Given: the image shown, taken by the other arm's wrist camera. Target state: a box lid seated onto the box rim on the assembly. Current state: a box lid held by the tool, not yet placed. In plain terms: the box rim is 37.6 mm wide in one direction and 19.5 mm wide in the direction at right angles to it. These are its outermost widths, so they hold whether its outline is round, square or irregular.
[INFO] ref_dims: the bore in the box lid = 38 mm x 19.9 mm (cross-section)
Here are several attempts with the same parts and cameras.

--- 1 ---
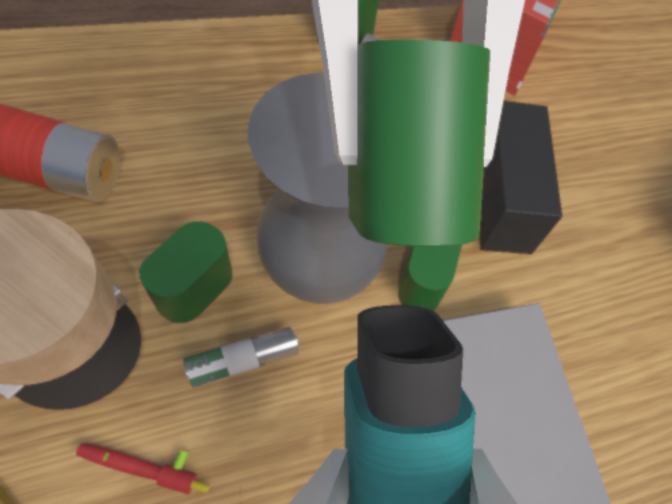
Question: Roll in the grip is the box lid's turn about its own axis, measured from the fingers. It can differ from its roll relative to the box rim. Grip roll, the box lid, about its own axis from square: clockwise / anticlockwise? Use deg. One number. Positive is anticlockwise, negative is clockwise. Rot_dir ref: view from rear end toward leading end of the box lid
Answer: 0
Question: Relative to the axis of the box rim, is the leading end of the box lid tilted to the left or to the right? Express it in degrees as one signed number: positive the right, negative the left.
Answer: 0
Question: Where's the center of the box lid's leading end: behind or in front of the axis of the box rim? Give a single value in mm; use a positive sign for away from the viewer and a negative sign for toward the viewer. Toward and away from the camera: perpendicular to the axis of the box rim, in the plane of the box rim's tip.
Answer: 0

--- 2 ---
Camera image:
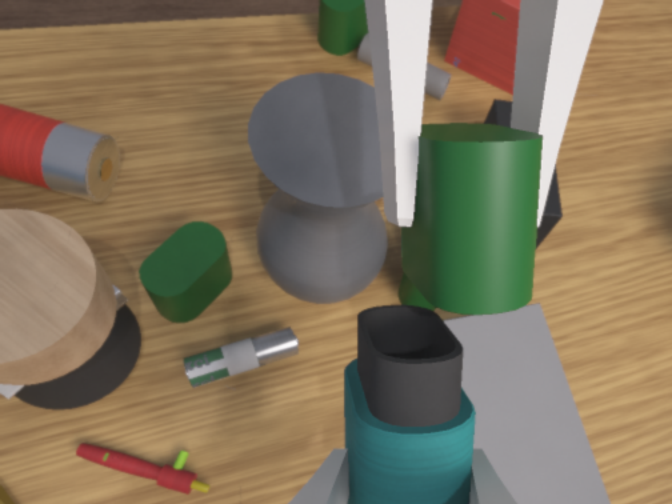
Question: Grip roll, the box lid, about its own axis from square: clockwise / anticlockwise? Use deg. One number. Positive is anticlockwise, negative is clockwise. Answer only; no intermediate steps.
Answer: +1
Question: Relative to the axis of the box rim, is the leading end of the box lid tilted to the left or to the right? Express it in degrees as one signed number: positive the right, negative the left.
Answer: +2
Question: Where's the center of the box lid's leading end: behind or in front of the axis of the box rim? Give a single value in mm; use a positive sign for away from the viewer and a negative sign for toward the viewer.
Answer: +8
